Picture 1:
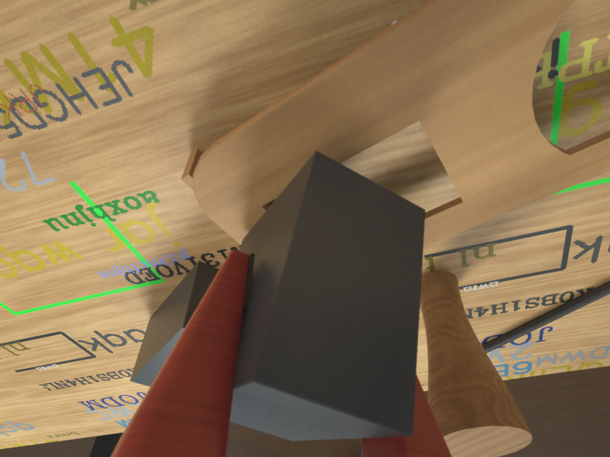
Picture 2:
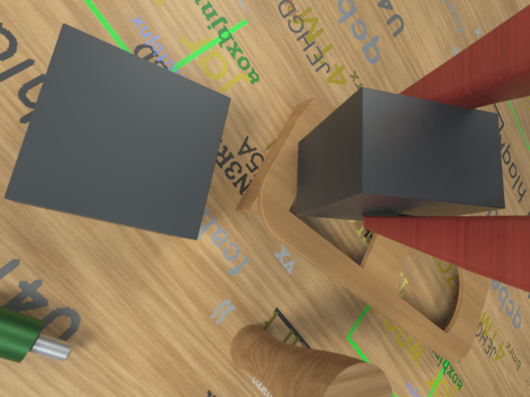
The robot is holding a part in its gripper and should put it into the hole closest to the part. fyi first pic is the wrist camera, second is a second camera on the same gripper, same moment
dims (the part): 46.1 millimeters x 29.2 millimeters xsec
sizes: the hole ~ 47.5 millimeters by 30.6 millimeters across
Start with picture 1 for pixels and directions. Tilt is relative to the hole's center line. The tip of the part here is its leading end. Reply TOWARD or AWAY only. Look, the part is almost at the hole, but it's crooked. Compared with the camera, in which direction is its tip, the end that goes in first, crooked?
TOWARD

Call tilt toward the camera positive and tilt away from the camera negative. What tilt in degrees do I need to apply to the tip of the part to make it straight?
-9°

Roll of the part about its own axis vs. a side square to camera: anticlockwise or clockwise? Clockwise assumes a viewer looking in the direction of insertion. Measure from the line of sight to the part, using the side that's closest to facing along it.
clockwise

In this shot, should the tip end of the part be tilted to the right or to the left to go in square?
It should be tilted to the left.

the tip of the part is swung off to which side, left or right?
right

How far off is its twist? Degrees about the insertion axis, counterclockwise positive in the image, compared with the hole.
+27

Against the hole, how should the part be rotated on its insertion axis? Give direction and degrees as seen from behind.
Clockwise 27°

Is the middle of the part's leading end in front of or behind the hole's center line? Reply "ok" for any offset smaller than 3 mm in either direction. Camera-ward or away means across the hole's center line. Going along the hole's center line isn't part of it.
ok

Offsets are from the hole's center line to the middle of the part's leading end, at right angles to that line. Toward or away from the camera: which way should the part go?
Away from the camera

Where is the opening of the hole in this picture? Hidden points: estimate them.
(362, 204)

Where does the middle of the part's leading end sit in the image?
(322, 225)

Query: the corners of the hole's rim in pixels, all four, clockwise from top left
(261, 206), (419, 120), (463, 202), (320, 264)

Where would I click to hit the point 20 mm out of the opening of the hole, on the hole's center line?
(370, 257)

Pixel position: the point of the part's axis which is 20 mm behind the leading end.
(307, 292)

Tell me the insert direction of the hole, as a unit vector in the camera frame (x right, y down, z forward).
[0.00, -0.70, 0.72]

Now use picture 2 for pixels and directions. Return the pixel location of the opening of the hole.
(342, 210)

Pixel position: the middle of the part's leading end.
(350, 184)

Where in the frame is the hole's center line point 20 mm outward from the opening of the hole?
(379, 210)

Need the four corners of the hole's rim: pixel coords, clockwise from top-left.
(320, 149), (387, 211), (363, 268), (288, 210)

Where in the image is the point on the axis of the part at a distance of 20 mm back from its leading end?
(378, 173)

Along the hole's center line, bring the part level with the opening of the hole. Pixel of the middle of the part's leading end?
(335, 186)

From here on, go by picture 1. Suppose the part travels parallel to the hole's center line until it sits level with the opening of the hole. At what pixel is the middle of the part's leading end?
(321, 203)

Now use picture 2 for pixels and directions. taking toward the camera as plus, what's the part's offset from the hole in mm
+3.4 mm

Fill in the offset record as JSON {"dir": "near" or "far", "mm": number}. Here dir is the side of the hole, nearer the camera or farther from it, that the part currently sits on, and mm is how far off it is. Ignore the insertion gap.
{"dir": "near", "mm": 3.4}
